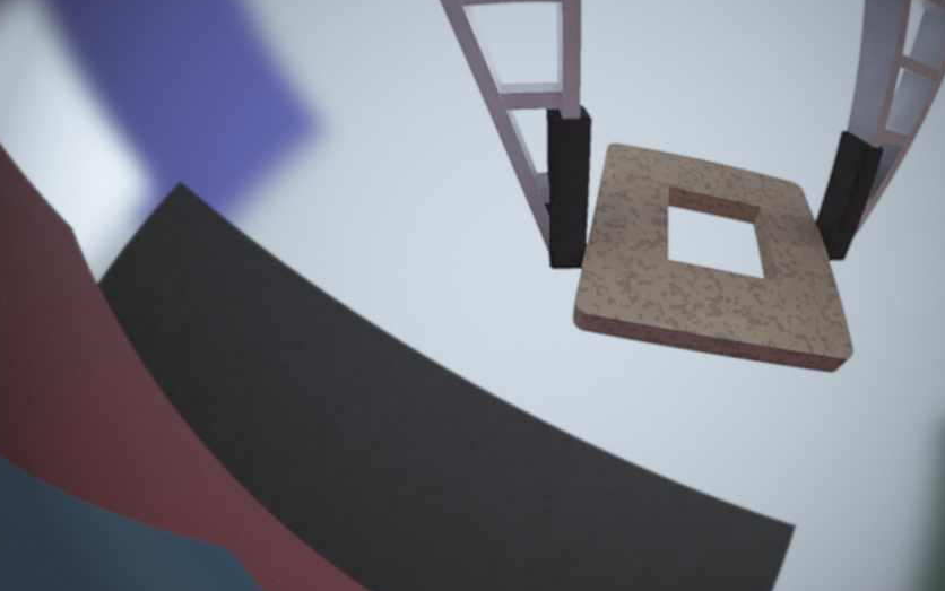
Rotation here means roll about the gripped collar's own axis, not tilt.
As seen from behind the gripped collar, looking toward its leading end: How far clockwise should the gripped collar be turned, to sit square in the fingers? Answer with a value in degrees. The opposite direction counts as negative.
-15
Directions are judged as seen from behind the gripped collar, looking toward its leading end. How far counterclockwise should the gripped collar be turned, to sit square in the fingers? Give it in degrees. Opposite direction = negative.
15
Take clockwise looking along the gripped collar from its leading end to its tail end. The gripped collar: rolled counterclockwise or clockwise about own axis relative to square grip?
Counterclockwise
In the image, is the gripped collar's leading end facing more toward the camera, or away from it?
Away
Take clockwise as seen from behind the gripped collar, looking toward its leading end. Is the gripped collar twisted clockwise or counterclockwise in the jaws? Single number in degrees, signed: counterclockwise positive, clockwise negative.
-15
